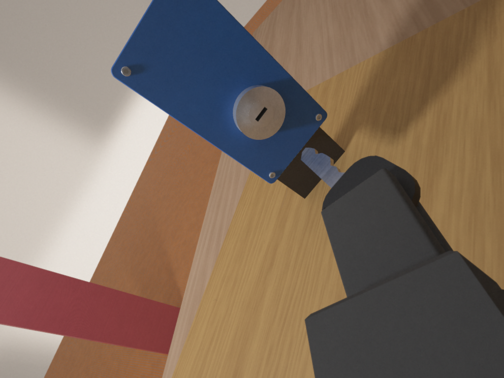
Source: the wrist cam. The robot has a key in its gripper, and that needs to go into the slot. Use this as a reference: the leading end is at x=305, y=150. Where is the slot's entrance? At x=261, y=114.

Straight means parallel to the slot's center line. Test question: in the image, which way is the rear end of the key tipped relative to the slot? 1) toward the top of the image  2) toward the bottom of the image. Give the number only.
2
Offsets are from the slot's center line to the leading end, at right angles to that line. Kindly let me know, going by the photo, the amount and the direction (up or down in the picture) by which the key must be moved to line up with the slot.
Up, 9.0 mm
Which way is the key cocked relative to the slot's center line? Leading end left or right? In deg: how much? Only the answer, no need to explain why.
3° right
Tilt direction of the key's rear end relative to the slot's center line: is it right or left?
left
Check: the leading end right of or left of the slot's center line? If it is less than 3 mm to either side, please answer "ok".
right
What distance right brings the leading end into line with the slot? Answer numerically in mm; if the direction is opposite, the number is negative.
-7.7
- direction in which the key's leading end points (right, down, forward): [-0.24, -0.46, 0.85]
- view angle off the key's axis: 32°
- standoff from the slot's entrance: 36.8 mm
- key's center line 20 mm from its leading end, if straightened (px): x=330, y=167
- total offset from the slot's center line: 11.9 mm
